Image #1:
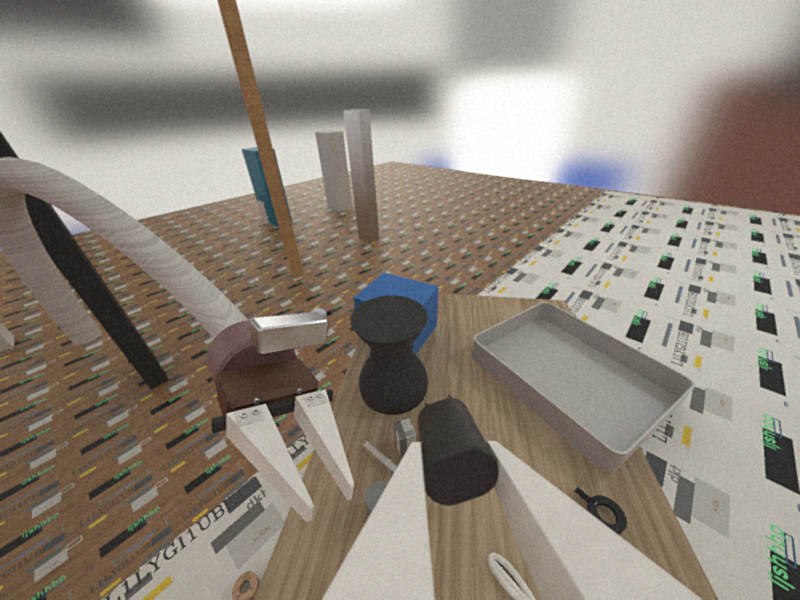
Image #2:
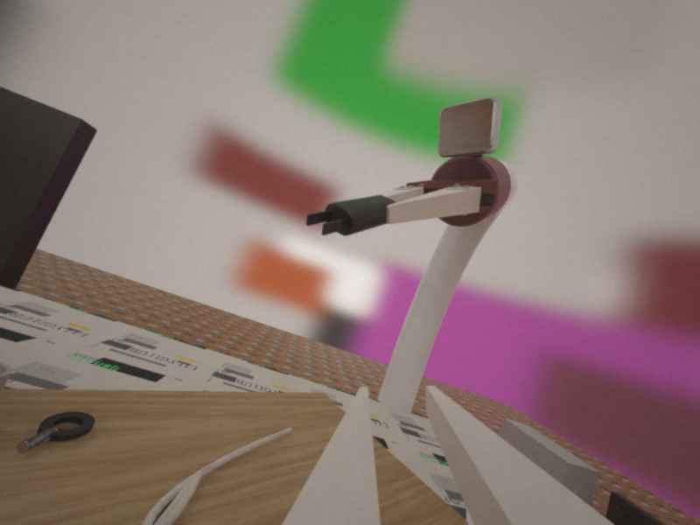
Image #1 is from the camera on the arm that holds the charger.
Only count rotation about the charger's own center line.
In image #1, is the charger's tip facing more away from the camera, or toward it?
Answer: Away
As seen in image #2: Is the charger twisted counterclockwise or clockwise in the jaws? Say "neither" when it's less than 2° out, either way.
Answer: Clockwise
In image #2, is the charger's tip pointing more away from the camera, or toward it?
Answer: Toward
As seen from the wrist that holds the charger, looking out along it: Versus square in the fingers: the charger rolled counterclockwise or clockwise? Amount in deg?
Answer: Counterclockwise, 18°
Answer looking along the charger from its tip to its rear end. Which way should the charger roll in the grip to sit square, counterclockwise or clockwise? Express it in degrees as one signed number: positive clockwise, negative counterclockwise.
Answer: -18
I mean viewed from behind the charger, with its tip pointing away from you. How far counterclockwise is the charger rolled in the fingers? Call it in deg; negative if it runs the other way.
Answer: +18
